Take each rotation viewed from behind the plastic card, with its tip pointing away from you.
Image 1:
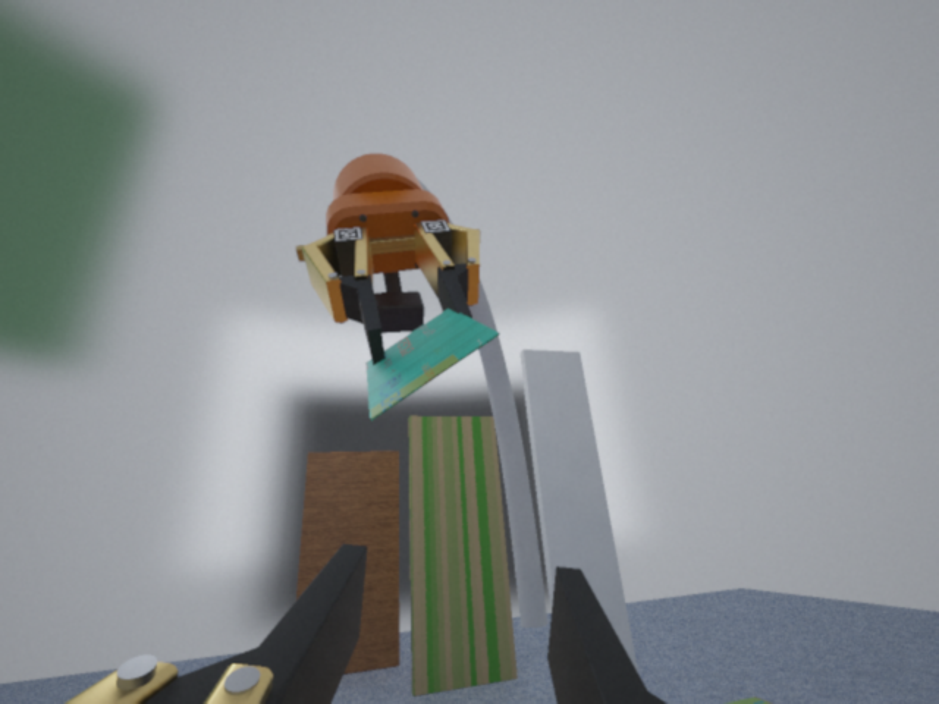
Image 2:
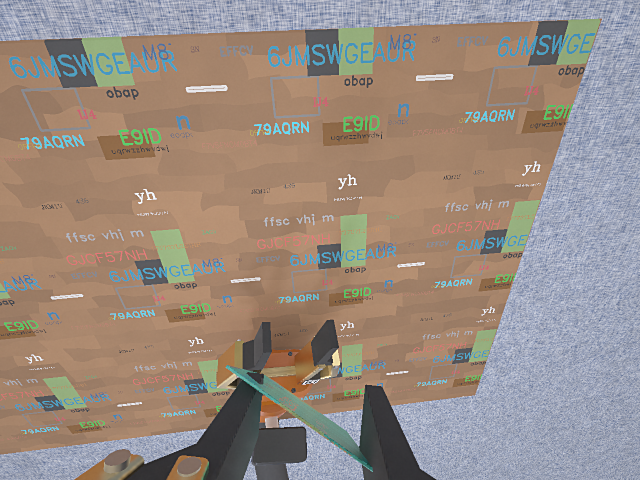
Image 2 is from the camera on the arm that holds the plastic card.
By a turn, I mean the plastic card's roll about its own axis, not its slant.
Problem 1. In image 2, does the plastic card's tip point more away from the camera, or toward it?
away

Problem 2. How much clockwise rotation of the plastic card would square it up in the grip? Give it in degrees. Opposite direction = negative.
-25

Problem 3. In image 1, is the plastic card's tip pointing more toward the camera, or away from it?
toward

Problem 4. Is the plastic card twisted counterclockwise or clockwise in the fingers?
clockwise
